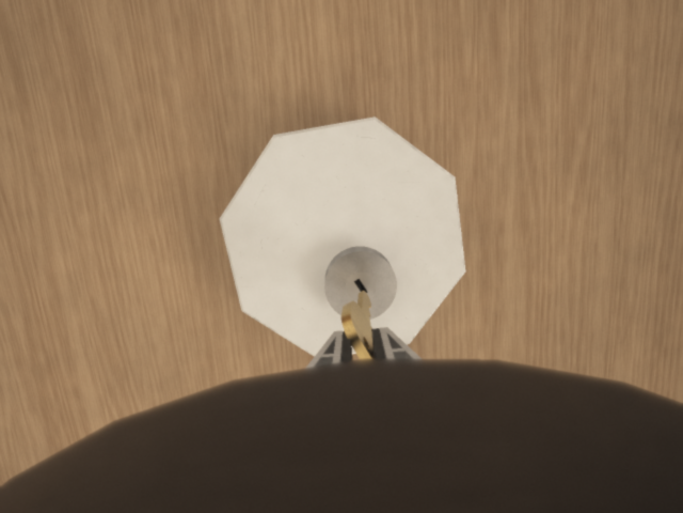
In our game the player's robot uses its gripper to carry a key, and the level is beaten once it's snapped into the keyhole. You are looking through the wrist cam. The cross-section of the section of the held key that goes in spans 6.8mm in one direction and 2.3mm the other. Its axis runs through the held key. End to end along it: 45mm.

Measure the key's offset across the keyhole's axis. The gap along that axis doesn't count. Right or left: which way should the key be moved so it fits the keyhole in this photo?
left
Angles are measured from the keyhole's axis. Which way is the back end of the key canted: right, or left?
It's canted left.
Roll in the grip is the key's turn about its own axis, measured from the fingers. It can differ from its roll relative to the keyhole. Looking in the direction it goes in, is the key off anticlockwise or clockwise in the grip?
anticlockwise
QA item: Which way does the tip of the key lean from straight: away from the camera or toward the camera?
The tip leans 2° toward the camera.
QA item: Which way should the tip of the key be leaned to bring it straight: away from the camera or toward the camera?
The tip should be leaned 2° away from the camera.
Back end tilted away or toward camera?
away
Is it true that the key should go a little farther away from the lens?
No
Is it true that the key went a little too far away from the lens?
Yes
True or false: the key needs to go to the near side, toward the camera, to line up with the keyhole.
True
